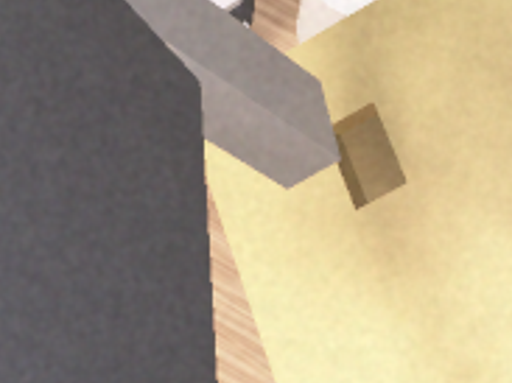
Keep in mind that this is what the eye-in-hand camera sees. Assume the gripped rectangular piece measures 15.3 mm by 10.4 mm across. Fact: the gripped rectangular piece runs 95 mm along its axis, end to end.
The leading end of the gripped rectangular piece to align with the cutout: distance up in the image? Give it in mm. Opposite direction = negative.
-0.3
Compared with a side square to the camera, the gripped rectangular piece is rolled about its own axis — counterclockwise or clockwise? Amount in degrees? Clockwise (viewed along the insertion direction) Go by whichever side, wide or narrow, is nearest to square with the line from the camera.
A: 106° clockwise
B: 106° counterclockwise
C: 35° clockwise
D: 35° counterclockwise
C
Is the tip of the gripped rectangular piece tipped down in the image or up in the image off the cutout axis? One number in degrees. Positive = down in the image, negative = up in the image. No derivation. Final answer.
11
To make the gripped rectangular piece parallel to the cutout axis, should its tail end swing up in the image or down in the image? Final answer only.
Down
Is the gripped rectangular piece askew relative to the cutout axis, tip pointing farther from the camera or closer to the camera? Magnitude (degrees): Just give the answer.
Closer, 11°
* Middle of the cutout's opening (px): (364, 155)
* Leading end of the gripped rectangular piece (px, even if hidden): (306, 135)
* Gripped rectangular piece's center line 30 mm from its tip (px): (192, 58)
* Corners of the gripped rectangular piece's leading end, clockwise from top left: (275, 112), (320, 86), (339, 159), (291, 186)
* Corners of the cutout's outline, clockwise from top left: (323, 129), (373, 101), (407, 182), (355, 210)
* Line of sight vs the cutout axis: 26°
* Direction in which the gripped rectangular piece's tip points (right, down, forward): [0.55, 0.50, 0.67]
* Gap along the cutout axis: 20.9 mm
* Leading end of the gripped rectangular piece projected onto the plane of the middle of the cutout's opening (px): (361, 152)
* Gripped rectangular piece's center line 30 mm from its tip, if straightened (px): (208, 105)
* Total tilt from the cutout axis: 16°
